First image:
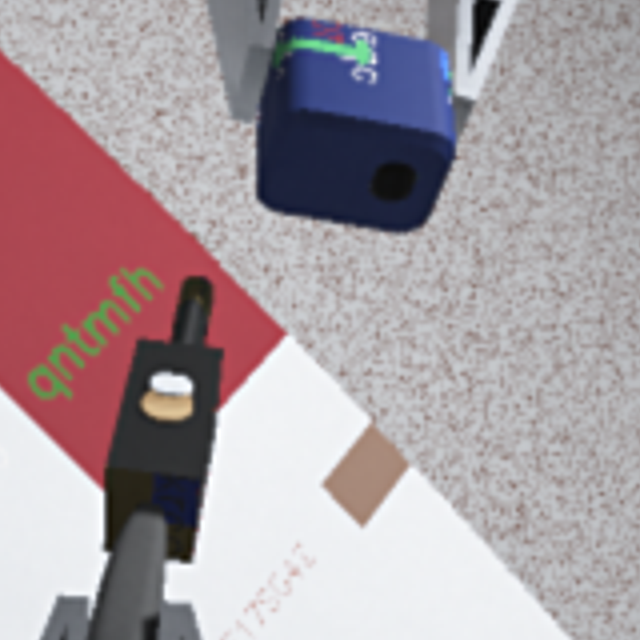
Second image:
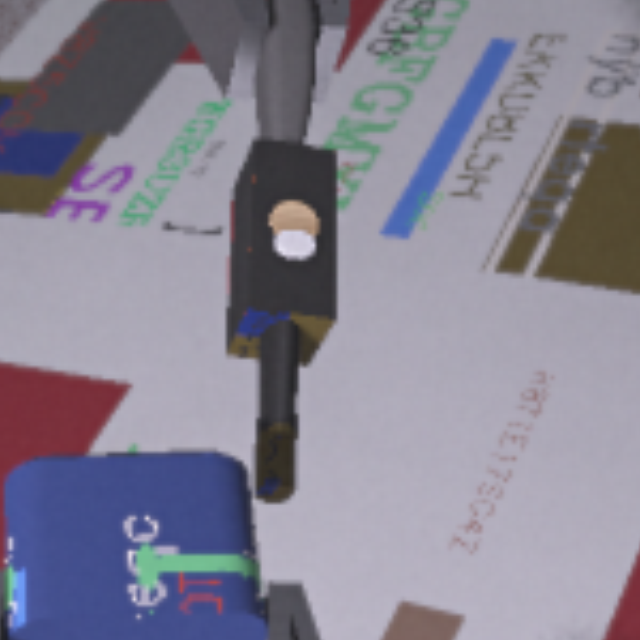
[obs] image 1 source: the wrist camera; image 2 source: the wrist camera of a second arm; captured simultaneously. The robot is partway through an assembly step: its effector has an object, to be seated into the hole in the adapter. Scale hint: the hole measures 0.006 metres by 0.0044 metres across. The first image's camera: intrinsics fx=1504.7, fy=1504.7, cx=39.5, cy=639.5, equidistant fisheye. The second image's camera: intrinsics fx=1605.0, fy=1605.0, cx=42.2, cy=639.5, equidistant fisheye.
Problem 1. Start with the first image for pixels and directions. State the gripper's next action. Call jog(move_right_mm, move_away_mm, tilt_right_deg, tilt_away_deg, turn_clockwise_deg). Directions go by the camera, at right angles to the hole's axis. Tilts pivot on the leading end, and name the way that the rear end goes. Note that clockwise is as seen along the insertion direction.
jog(21.1, -9.1, 4, 16, 8)
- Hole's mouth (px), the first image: [393, 182]
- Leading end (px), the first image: [197, 294]
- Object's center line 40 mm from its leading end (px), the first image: [143, 549]
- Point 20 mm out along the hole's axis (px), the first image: [398, 327]
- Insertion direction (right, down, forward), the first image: [0.11, -0.90, 0.43]
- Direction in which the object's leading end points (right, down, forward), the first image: [0.20, -0.74, 0.64]
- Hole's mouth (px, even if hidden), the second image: [77, 498]
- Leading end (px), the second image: [274, 494]
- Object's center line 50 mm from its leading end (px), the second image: [285, 60]
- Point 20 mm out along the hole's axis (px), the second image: [68, 319]
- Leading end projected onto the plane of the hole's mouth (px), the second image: [284, 574]
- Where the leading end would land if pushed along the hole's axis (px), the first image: [201, 232]
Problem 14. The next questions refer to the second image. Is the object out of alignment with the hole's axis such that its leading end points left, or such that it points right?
Left
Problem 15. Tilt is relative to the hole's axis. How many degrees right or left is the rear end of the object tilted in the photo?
8.1° right.
